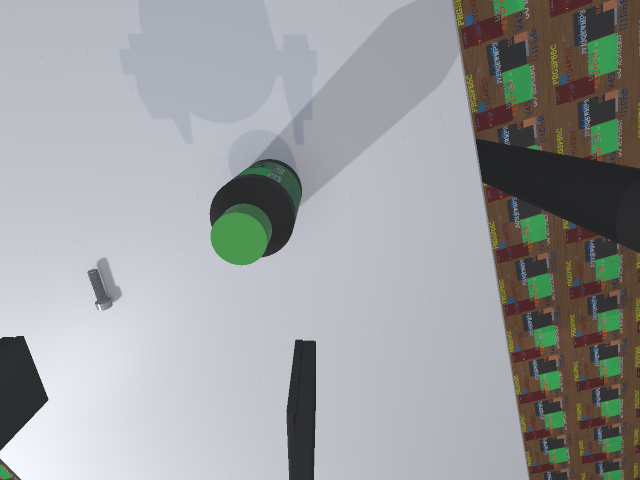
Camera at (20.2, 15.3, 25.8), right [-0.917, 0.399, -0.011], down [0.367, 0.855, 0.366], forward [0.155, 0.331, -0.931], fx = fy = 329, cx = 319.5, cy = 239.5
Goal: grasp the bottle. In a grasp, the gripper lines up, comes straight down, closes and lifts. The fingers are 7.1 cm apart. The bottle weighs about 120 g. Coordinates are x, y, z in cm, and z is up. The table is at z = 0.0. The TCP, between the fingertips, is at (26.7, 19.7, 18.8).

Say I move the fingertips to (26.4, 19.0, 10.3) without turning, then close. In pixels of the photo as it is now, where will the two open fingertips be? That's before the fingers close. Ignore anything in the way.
(169, 235) and (309, 236)

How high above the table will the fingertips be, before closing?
10.3 cm

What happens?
It's held firmly, and lifts cleanly.

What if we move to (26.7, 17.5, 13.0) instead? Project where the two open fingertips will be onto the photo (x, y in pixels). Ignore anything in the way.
(114, 229) and (284, 231)

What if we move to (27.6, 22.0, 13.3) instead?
(155, 324) and (310, 326)

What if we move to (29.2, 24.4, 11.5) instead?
(171, 348) and (302, 350)

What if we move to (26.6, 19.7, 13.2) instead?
(145, 273) and (309, 274)

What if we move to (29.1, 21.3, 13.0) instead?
(122, 319) and (274, 320)

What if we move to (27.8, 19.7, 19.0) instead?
(2, 385) and (260, 388)
